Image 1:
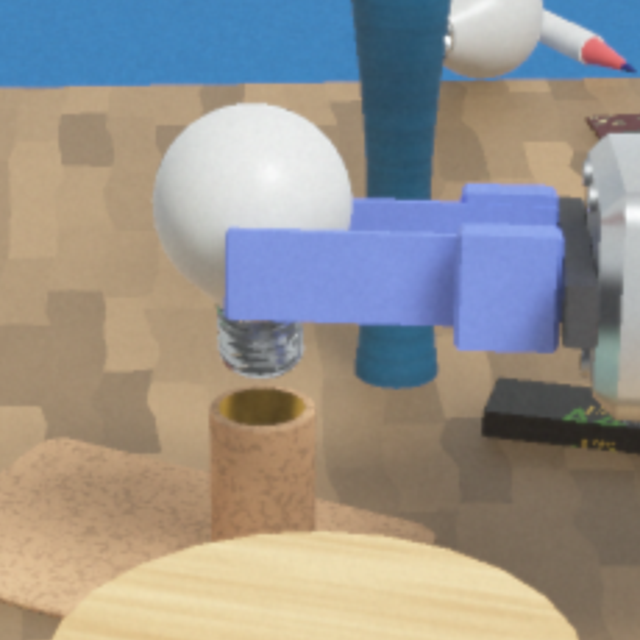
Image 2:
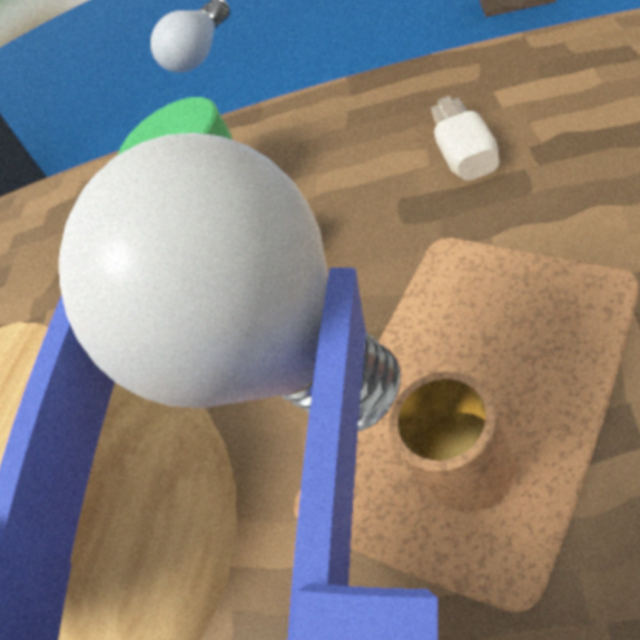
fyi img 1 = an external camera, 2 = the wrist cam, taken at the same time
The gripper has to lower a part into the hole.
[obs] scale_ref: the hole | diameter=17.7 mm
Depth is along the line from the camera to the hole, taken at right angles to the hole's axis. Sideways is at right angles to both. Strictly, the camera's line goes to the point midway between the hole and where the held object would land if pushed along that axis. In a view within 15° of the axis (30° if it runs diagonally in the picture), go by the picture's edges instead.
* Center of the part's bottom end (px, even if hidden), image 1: (261, 352)
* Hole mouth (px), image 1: (262, 406)
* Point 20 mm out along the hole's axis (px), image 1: (261, 316)
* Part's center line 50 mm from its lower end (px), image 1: (249, 158)
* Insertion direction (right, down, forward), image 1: [0.00, 0.88, 0.47]
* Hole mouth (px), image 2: (441, 418)
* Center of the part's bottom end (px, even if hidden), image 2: (365, 389)
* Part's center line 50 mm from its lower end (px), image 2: (130, 222)
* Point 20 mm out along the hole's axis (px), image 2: (414, 371)
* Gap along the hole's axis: 16.8 mm
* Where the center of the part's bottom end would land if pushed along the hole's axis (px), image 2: (392, 426)
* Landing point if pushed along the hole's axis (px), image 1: (262, 428)

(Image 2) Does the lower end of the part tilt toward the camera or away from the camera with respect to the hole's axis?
Toward

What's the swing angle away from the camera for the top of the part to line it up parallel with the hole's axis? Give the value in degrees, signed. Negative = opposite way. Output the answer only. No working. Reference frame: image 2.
-11

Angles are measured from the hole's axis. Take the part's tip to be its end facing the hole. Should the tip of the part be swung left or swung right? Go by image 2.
It should be swung left.

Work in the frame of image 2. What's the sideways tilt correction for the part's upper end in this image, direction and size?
Right, 17°
